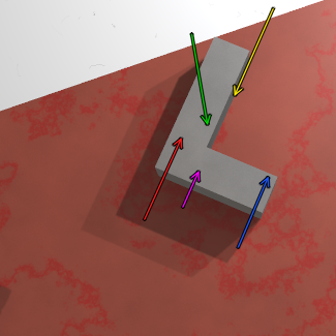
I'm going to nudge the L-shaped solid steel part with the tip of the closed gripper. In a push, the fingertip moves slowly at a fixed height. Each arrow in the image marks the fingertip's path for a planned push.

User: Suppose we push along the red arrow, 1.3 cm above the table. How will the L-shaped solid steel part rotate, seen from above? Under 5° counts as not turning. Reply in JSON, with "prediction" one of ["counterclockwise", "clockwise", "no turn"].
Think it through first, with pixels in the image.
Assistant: The push goes from [144, 219] to [181, 138].
In the image, it goes mostly up.
The center of mass is at [213, 137].
The push's line passes left of the center of mass.
Pushing up, left of the center of mass, turns it clockwise.
Answer: {"prediction": "clockwise"}
